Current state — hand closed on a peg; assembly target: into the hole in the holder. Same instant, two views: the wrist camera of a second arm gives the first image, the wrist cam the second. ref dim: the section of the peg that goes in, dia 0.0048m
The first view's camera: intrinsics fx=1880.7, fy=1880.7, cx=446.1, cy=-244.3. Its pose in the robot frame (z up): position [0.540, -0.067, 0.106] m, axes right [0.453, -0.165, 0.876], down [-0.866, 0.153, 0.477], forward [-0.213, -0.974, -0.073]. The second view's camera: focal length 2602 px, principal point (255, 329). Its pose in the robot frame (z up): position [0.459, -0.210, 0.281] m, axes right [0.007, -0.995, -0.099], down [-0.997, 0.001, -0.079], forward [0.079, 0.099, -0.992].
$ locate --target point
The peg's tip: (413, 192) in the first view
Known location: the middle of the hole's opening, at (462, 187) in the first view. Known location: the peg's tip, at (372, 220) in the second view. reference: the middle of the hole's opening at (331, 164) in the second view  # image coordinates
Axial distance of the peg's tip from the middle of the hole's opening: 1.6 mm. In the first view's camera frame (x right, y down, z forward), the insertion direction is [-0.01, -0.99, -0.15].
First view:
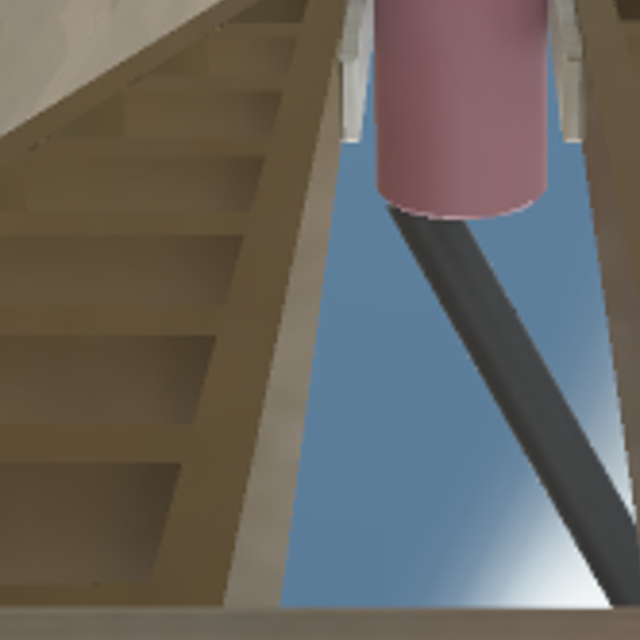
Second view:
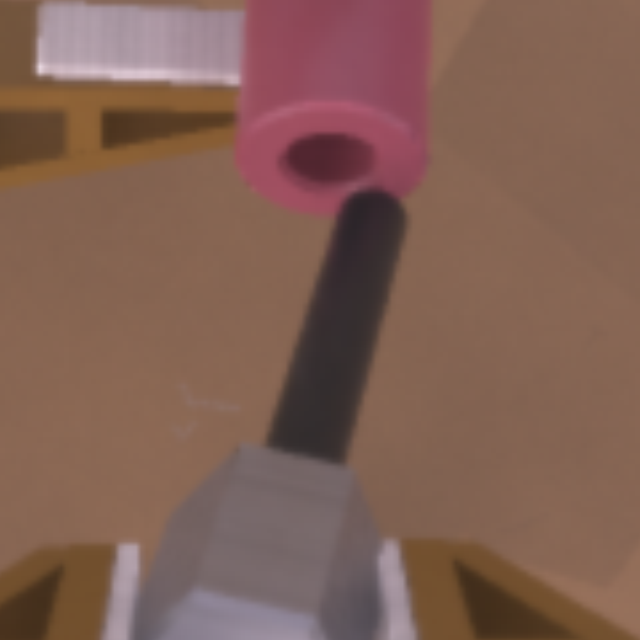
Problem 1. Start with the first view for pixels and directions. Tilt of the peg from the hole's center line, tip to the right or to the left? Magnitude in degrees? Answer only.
left, 29°

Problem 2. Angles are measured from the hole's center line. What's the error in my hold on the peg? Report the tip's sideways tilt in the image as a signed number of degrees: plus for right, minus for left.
-29°
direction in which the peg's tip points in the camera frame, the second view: [0.16, -0.46, 0.88]
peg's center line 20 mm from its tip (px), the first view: (543, 423)
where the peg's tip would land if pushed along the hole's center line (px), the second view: (373, 201)
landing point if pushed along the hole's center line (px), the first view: (413, 171)
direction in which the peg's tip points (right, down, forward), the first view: [-0.49, -0.87, 0.02]
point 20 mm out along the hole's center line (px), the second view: (319, 428)

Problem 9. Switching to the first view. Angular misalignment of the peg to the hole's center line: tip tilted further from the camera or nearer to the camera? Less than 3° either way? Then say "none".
further

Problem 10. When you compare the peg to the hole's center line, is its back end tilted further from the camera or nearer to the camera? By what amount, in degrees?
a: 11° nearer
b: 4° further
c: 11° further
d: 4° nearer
a

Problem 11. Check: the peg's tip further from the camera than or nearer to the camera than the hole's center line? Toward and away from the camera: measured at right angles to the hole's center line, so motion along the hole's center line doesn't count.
further

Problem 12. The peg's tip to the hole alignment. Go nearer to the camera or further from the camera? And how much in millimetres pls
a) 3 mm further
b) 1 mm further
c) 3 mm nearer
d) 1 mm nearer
c

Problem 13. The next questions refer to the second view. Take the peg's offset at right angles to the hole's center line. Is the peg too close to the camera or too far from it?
Too far

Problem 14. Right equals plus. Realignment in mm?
-3 mm
